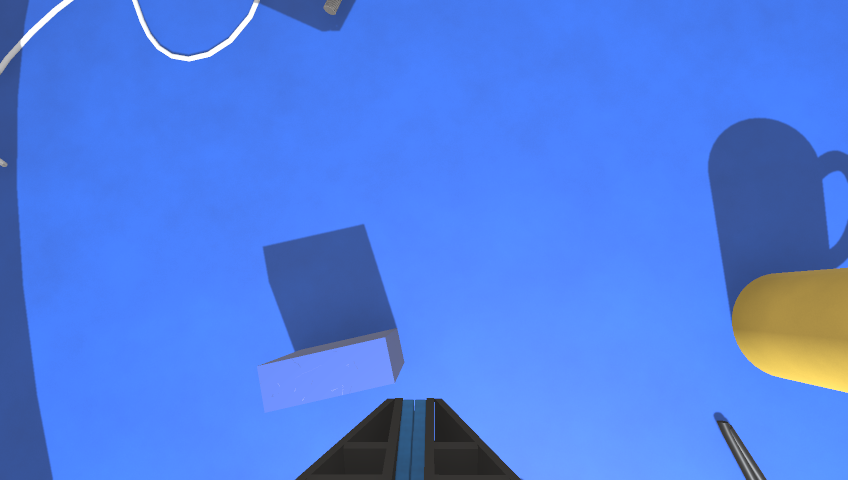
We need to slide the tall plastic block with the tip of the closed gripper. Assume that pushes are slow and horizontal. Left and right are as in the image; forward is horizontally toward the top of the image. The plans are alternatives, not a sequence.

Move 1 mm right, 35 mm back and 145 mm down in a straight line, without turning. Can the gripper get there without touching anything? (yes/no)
yes

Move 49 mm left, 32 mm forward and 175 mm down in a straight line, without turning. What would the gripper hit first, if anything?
The tall plastic block
